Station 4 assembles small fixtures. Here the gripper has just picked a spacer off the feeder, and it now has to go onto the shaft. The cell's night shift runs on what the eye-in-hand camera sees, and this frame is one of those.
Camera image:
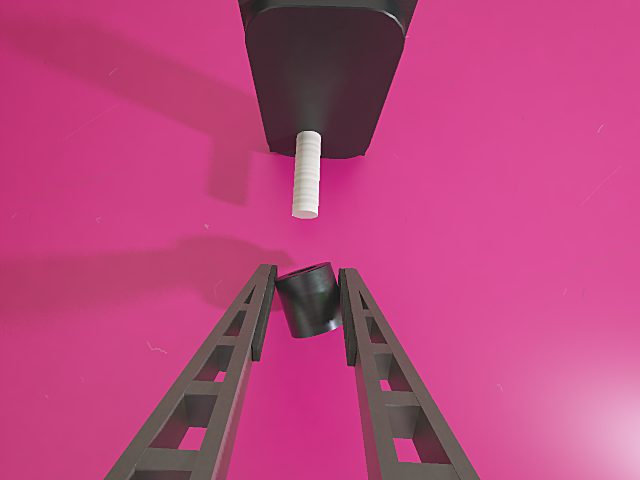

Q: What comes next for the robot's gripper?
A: Swing the spacer's back end 21° to the left and 14° nearer to the camera, pivoting on its leading end. Then slide it straight on.

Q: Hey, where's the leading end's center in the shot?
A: (302, 270)

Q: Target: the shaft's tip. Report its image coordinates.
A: (304, 214)

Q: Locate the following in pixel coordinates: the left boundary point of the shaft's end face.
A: (292, 214)

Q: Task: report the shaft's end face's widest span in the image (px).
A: 26

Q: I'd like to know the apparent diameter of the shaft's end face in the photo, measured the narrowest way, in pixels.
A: 8

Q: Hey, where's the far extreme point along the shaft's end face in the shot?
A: (304, 218)

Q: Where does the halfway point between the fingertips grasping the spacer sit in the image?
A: (307, 272)

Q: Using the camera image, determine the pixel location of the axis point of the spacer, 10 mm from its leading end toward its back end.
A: (311, 298)

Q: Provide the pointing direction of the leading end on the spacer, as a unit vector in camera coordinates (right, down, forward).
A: [-0.30, -0.95, 0.02]

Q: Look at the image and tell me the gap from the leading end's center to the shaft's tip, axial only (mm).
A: 20.2

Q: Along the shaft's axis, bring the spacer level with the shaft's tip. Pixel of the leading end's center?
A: (304, 214)
